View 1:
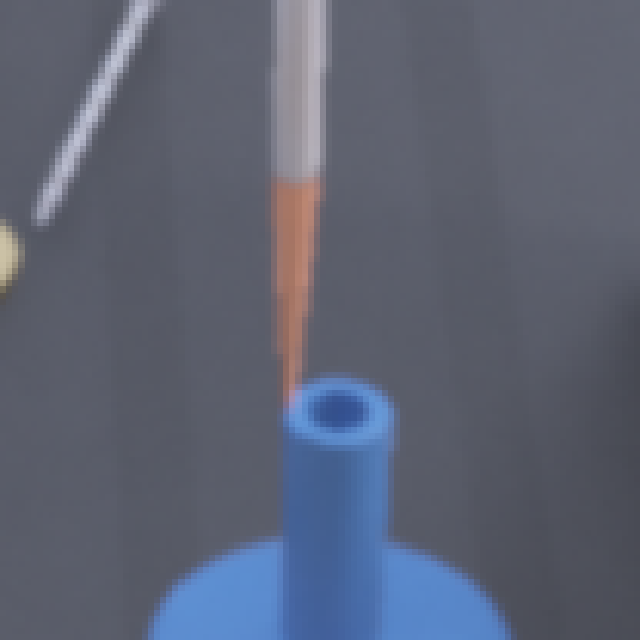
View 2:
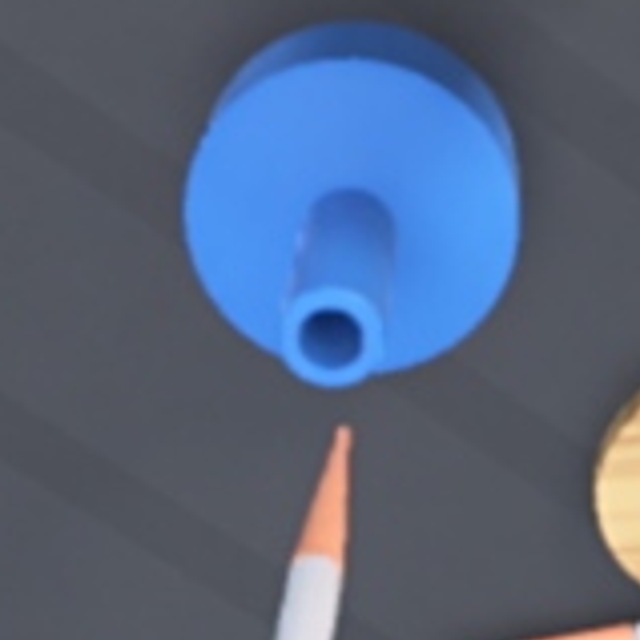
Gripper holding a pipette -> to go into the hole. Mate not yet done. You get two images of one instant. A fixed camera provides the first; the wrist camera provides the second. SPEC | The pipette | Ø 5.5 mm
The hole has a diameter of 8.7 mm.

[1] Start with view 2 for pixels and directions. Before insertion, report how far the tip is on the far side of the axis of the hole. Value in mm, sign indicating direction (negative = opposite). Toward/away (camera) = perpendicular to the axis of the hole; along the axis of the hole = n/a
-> 9.3

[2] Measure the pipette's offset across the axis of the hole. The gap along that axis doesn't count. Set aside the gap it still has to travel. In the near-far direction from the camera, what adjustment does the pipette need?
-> Move it nearer the camera.

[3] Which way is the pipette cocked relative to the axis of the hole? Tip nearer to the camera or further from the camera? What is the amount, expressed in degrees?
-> Further, 1°

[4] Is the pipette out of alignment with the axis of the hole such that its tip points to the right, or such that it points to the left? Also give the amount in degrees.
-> Right, 1°

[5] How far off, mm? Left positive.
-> -3.4 mm

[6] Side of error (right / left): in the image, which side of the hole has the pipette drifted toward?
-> Right

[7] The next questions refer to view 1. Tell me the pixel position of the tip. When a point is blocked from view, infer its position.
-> [288, 408]

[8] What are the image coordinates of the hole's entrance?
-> [337, 411]

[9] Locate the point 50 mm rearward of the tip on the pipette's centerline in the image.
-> [298, 70]

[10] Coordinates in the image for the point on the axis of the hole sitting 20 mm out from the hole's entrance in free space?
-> [341, 284]

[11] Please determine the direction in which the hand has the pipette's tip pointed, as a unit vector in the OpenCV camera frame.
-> [-0.03, 0.75, 0.66]

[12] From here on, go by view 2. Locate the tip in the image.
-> [343, 430]

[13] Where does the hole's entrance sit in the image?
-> [331, 339]

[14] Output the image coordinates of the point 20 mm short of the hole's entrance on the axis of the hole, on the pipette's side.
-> [318, 410]

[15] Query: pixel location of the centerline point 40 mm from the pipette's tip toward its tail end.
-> [312, 595]

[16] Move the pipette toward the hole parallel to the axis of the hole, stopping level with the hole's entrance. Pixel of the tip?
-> [346, 409]

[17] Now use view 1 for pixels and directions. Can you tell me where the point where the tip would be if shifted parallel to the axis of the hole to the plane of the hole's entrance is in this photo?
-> [287, 446]

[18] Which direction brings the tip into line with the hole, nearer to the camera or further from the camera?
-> Further

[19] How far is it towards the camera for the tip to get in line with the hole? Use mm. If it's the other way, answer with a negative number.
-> -7.8
